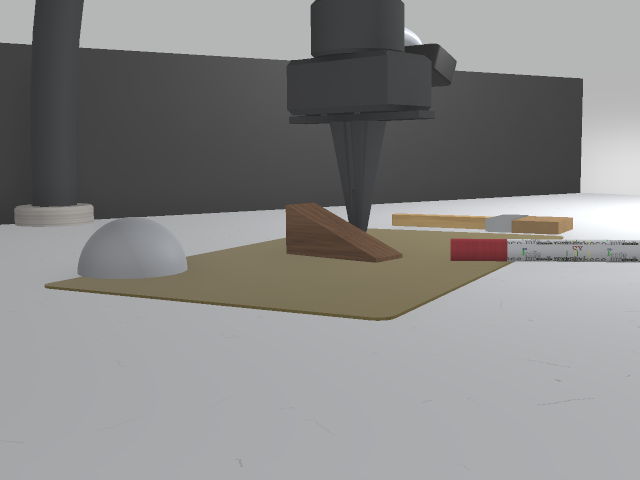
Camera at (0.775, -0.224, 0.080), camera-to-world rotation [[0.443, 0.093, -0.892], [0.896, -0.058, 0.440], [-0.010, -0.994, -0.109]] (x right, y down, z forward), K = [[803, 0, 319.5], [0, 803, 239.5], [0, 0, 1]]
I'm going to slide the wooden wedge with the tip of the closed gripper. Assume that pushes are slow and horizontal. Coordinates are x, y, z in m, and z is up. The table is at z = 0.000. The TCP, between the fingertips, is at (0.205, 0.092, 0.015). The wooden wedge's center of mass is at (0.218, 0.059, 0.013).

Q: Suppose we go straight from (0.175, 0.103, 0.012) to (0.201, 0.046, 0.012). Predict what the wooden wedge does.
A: It slides, and turns counterclockwise by about 30° (seen from above).
